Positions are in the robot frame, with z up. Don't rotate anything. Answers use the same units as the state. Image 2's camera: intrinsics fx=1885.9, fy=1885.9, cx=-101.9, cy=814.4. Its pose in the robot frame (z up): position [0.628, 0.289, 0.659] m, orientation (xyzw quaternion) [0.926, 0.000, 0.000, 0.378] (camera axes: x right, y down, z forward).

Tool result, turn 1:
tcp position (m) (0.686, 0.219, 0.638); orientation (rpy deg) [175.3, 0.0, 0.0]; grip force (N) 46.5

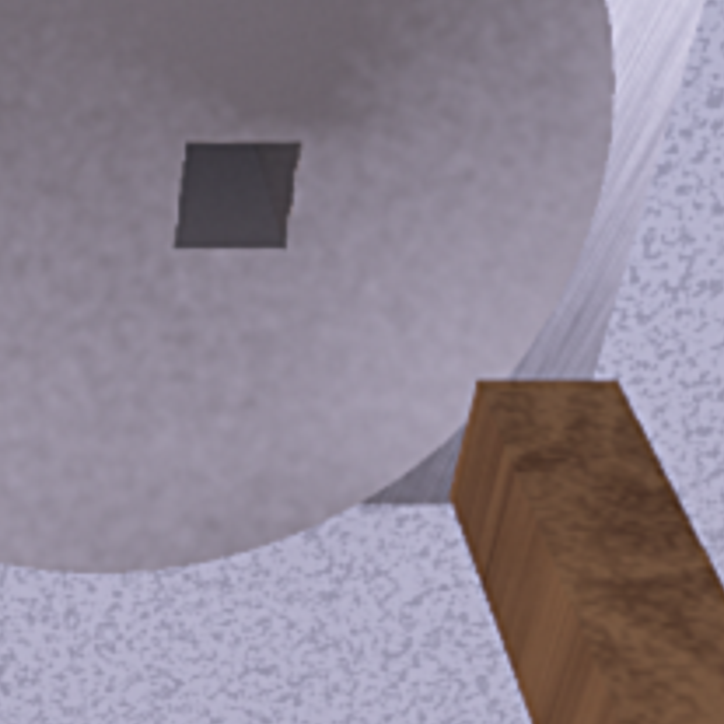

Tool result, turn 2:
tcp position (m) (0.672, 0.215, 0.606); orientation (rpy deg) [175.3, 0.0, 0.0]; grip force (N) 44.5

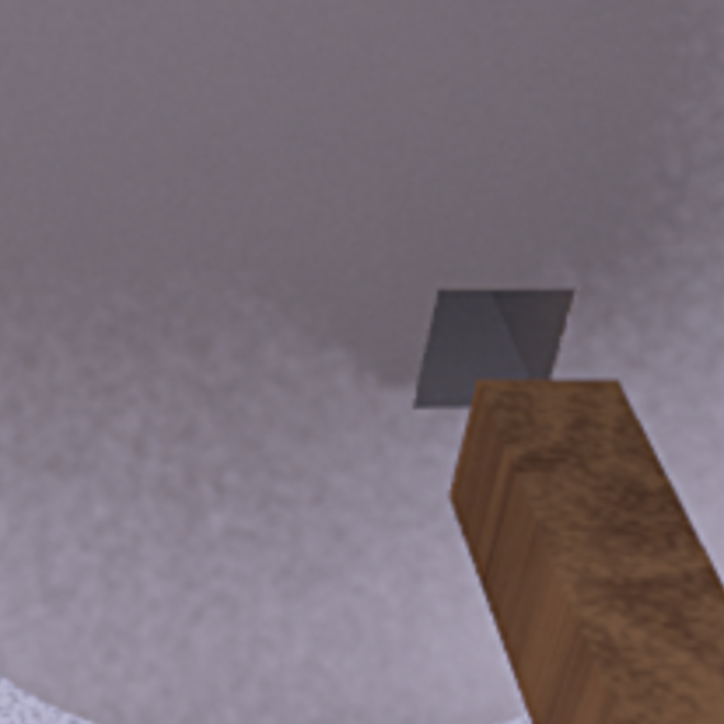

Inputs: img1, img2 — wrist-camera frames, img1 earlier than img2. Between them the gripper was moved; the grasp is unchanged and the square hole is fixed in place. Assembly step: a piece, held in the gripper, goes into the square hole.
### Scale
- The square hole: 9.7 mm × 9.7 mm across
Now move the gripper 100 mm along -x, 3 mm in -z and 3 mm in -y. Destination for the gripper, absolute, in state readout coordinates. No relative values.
(0.572, 0.212, 0.603)
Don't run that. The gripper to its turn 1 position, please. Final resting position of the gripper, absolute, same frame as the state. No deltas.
(0.686, 0.219, 0.638)
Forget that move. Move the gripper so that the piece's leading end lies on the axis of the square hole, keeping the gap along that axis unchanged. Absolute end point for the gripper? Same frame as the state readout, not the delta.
(0.672, 0.215, 0.606)
